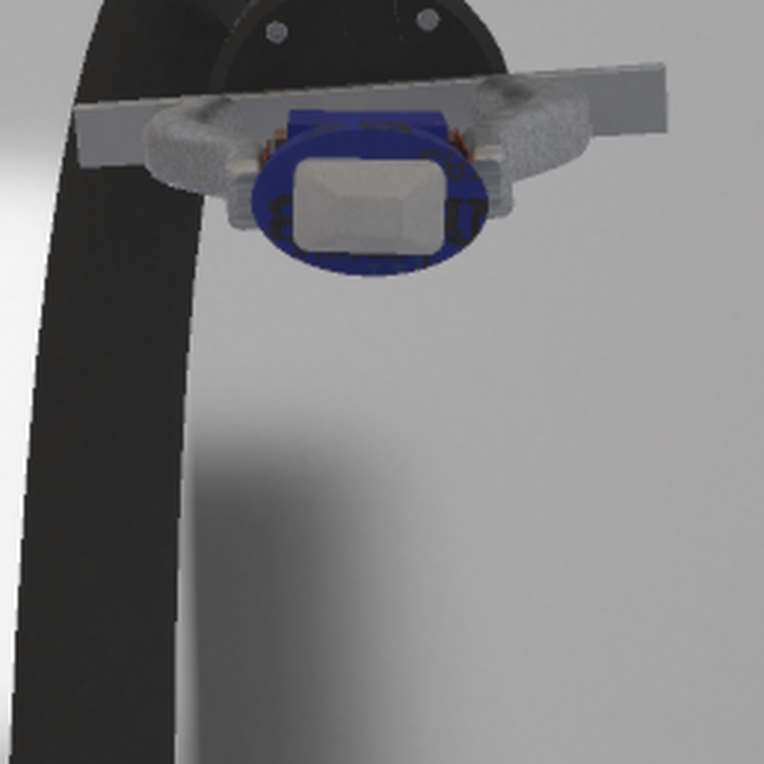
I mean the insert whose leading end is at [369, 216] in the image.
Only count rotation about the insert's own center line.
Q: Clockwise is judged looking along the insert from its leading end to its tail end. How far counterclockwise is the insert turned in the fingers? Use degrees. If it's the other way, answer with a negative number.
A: -5
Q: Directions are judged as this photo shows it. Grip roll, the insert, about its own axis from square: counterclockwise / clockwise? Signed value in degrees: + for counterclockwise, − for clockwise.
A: -5
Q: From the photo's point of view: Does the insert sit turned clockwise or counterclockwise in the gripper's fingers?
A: Clockwise
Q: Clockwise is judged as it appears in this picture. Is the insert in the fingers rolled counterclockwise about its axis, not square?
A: No
